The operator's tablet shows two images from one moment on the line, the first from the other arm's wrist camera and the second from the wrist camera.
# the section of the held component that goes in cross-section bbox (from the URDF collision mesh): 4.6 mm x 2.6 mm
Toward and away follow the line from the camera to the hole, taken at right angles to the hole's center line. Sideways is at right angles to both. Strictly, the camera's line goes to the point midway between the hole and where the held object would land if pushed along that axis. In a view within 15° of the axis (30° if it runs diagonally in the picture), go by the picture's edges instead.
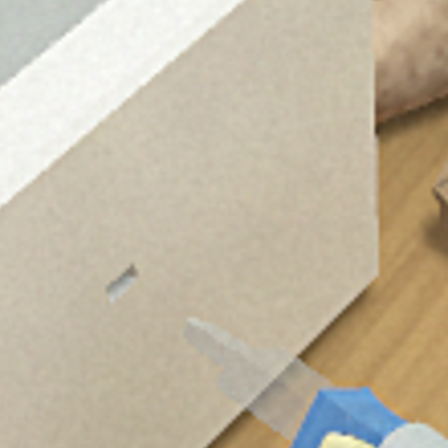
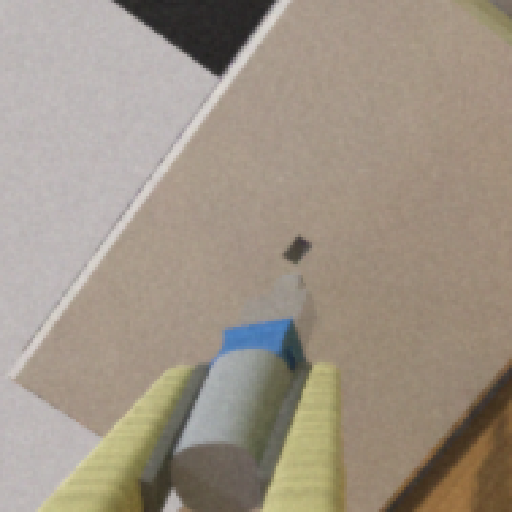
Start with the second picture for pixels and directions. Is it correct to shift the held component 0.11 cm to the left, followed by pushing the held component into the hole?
No. Tilt the held component's tail end 6.0° nearer to the camera, pivoting on its tip. Turn it 40.2° anticlockwise, as seen from its tail end. Then make that move, and guide it straight in.

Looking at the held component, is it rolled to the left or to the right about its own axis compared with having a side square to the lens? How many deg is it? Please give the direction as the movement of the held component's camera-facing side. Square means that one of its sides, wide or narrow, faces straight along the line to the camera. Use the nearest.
Can't tell exactly from this view: somewhere between 58.0° left and 30.0° left. I'd look again from closer, or from another side.

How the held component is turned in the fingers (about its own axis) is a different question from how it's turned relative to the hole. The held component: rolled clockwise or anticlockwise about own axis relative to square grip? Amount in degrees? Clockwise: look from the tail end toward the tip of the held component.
Can't tell exactly from this view: probably between 6.0° clockwise and 21.0° anticlockwise. A closer look or another angle would help.
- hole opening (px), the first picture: x=122, y=283
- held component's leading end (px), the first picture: x=191, y=326
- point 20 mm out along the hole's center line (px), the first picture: x=245, y=349
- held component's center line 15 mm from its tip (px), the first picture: x=278, y=388
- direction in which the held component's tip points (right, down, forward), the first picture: [-0.72, -0.51, 0.47]
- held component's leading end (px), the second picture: x=292, y=278
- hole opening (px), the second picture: x=297, y=250
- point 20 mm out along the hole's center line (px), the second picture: x=278, y=295
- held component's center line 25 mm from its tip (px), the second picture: x=263, y=355
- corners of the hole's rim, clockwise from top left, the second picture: x=298, y=234, x=313, y=245, x=296, y=266, x=282, y=255
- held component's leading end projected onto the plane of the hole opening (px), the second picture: x=302, y=253
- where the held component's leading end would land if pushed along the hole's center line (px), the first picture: x=123, y=289
